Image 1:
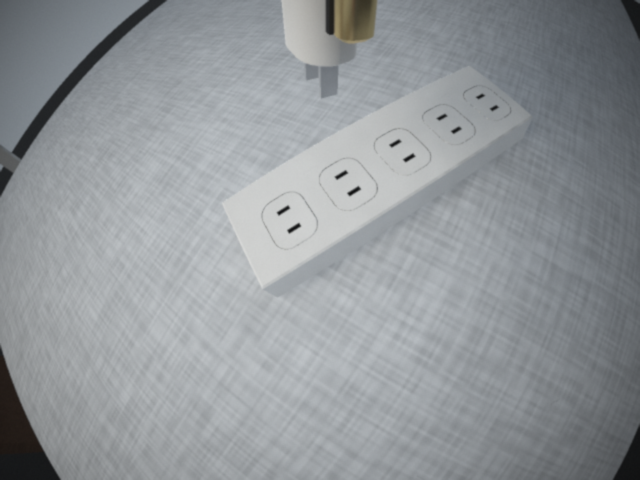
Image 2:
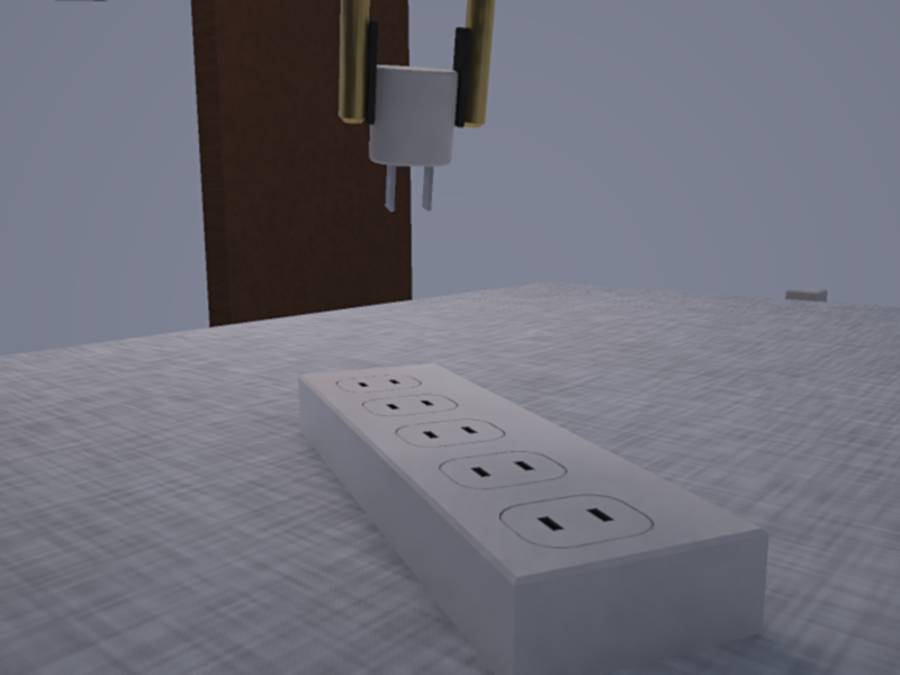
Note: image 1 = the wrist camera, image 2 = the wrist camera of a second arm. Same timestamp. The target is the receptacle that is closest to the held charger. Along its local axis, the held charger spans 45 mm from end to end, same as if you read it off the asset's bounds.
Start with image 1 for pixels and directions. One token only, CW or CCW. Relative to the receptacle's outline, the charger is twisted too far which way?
CW
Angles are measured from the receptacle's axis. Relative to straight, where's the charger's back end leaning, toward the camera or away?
It's leaning away from the camera.
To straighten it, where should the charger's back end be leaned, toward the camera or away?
It should be leaned toward the camera.
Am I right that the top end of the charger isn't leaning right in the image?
No
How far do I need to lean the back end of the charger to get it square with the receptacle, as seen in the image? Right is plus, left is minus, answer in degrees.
-12.0°
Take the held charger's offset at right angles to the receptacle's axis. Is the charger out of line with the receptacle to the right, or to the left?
left
